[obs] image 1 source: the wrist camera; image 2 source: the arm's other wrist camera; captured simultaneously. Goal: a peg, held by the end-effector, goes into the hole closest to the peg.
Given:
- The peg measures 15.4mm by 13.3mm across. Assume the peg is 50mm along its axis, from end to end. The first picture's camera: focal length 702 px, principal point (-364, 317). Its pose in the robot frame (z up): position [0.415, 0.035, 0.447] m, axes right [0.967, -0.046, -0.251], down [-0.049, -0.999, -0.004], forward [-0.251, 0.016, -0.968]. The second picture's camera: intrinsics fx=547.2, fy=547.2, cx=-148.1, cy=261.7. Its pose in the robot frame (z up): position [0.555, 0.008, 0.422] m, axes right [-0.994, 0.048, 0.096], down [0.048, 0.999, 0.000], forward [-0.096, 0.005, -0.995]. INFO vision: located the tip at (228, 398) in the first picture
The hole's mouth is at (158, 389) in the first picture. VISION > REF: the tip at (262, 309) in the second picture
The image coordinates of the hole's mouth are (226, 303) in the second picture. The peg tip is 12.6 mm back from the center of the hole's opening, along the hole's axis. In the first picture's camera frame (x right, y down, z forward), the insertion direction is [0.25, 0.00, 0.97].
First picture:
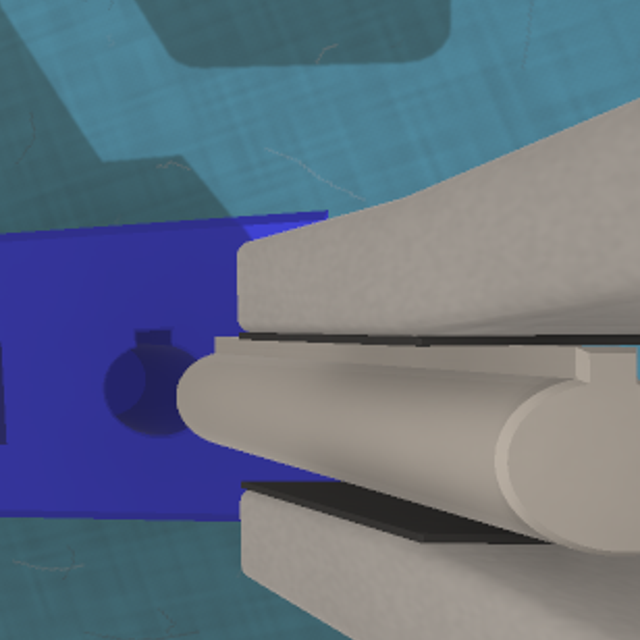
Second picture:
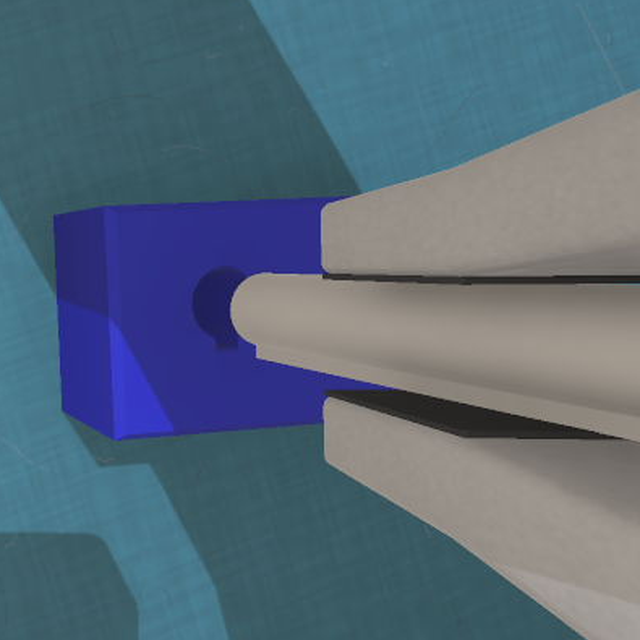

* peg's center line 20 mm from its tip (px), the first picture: (328, 416)
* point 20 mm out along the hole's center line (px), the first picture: (228, 404)
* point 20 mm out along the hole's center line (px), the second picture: (318, 312)
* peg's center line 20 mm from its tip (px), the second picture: (376, 321)
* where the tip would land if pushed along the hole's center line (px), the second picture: (210, 304)
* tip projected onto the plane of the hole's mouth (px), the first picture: (184, 389)

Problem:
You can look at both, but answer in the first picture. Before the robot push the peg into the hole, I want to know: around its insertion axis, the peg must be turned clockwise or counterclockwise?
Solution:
Counterclockwise

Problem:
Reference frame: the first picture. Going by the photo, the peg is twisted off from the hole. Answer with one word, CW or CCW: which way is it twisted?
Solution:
CW

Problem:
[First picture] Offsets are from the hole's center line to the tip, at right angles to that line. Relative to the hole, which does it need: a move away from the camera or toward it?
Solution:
toward

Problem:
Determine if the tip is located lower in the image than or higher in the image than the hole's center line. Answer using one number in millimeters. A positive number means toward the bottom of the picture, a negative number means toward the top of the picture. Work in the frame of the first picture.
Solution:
-1

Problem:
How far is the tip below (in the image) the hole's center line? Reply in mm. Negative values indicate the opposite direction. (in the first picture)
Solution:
-1

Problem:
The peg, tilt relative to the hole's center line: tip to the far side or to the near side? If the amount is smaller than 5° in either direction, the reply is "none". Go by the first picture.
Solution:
none
